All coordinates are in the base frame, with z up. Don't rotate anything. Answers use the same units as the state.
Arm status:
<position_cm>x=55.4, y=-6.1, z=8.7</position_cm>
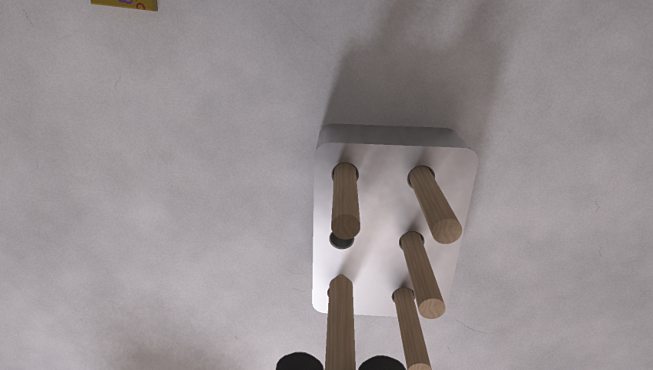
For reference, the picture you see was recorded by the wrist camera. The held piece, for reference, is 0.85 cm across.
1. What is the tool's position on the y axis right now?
-6.1 cm

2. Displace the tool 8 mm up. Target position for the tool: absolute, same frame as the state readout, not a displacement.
x=55.4, y=-6.1, z=9.5
